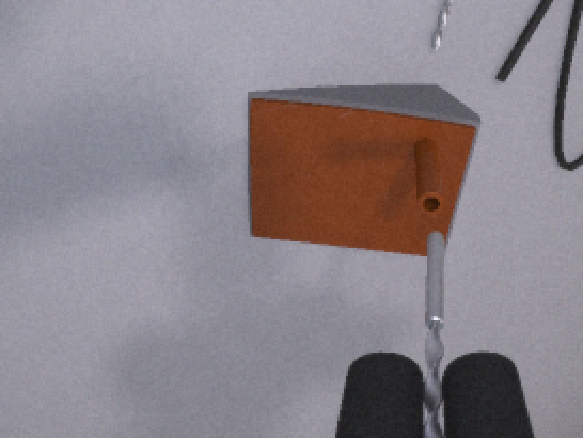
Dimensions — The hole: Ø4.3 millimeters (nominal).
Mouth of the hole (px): (431, 204)
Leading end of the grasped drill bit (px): (435, 237)
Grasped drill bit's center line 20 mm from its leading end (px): (435, 303)
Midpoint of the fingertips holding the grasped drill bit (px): (432, 379)
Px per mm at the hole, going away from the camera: 3.3
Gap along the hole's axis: 18.5 mm
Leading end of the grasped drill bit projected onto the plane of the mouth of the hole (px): (431, 192)
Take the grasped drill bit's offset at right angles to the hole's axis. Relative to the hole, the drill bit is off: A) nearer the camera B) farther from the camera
A
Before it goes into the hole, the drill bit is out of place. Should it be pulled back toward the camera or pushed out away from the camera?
Pushed out
